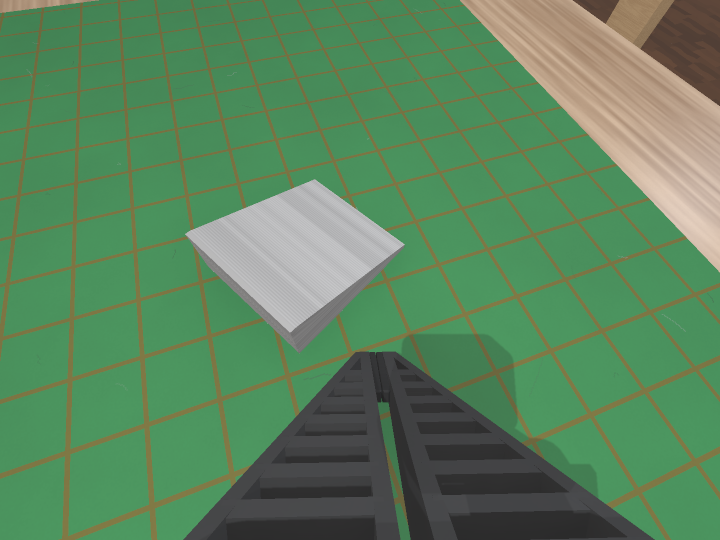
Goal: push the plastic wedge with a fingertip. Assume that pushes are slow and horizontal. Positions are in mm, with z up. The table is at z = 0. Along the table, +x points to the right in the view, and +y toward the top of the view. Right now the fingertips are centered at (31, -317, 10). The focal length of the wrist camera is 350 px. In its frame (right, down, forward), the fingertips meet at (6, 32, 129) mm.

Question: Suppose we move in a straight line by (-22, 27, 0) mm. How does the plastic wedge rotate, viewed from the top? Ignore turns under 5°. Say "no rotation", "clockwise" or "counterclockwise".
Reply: no rotation
